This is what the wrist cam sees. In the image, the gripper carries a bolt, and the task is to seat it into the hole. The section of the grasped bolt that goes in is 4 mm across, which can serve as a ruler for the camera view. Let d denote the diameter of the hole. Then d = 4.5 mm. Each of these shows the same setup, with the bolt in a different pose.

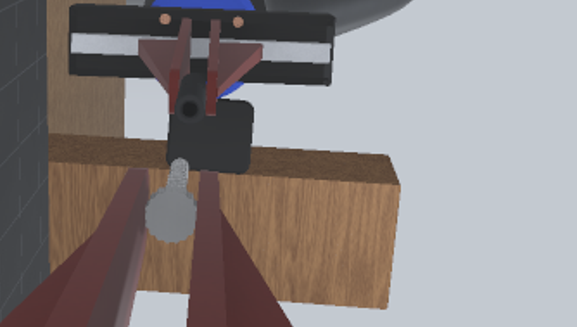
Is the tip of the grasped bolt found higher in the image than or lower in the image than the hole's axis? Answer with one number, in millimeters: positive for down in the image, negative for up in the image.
0.0
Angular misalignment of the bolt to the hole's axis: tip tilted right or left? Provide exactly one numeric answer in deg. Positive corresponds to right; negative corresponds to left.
0
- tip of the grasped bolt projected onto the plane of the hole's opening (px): x=189, y=110

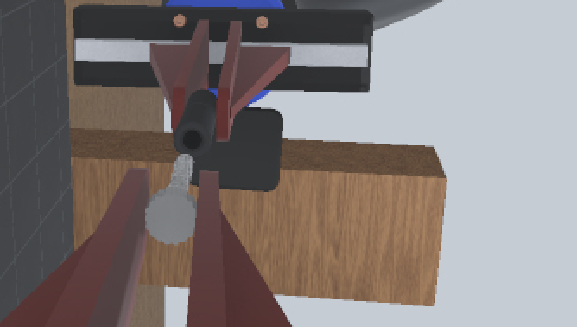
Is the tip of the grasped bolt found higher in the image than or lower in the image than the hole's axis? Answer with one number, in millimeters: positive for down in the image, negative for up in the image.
0.1
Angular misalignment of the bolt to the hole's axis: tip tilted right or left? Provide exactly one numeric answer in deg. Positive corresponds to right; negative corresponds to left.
-1
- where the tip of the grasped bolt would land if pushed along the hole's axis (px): x=191, y=141

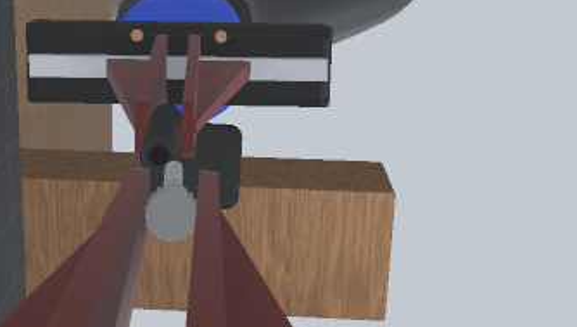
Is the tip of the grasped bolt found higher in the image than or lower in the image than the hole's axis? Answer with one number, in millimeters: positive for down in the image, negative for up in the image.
0.4
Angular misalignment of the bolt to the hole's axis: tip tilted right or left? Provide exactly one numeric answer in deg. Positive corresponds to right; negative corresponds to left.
-1
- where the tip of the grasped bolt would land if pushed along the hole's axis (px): x=175, y=157

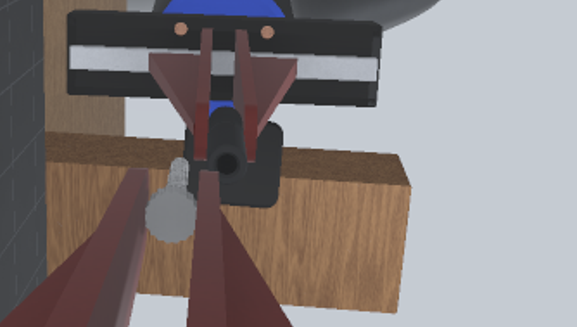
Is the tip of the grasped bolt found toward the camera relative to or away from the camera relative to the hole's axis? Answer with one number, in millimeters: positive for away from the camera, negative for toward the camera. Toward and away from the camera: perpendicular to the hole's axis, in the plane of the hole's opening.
0.7
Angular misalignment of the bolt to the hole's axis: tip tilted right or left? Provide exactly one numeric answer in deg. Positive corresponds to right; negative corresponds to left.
0
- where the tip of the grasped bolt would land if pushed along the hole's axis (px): x=180, y=165

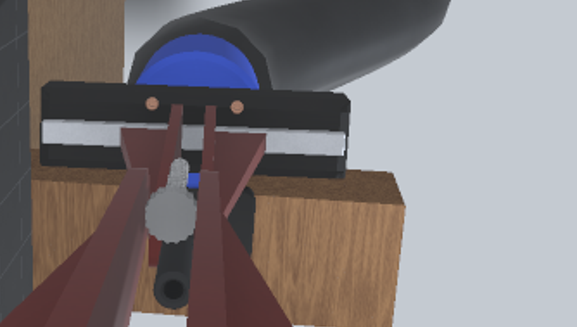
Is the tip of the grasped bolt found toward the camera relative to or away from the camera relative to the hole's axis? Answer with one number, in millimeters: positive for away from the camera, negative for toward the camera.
-28.2
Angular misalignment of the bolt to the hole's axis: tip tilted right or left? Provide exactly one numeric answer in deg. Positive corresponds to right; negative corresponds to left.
0
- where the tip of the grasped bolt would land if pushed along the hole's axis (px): x=179, y=166

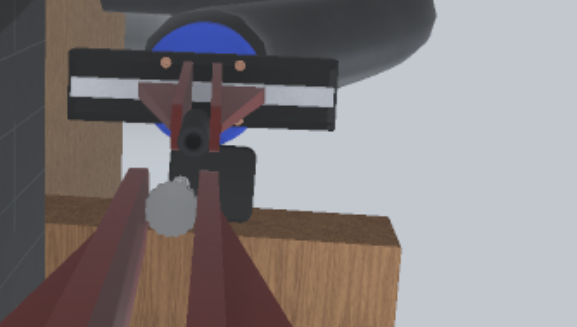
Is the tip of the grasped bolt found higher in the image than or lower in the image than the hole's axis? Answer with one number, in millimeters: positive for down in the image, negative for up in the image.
0.7
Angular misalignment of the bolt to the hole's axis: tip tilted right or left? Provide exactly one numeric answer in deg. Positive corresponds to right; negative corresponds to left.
0
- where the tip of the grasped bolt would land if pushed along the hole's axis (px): x=188, y=144

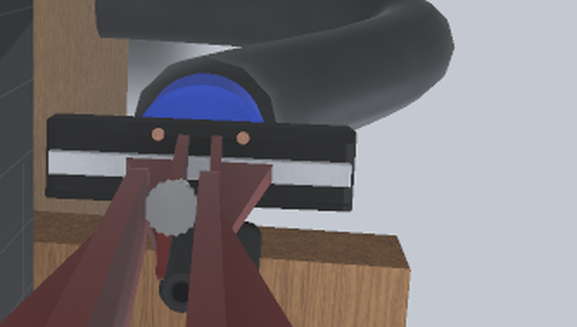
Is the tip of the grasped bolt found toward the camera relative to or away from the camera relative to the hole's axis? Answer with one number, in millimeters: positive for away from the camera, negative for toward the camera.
-23.0
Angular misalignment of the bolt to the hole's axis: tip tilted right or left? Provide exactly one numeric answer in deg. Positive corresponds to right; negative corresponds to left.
1
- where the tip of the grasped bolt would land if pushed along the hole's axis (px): x=181, y=187

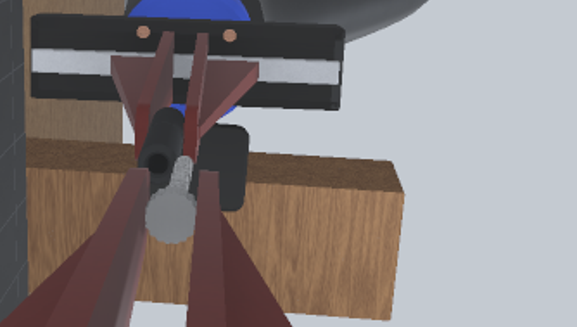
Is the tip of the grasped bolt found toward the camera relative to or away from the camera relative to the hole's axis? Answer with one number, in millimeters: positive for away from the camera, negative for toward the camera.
-1.5
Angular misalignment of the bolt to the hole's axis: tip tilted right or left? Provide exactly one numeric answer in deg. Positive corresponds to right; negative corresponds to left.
1
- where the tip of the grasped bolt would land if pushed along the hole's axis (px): x=184, y=163
